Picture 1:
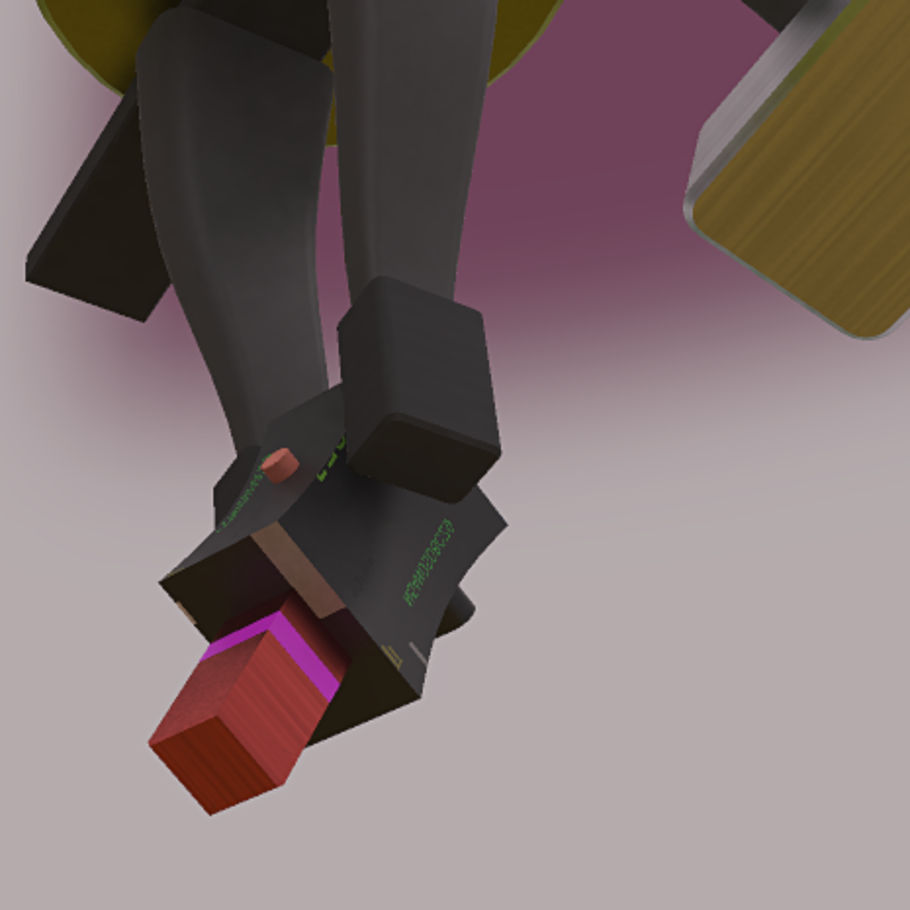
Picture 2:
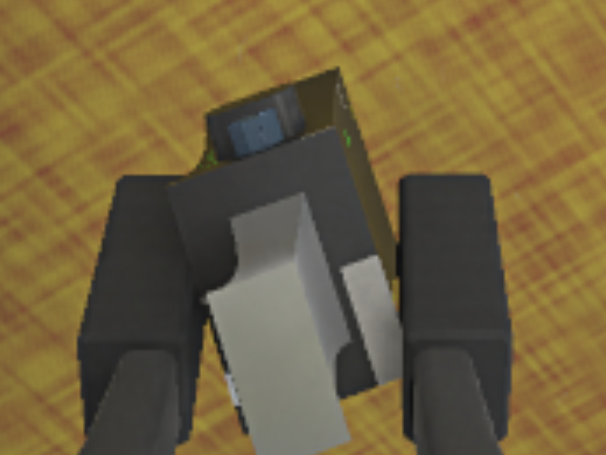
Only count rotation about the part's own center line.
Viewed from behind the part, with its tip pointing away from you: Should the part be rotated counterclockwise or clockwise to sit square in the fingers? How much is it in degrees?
Clockwise, 19.0°
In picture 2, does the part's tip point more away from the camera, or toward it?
Away
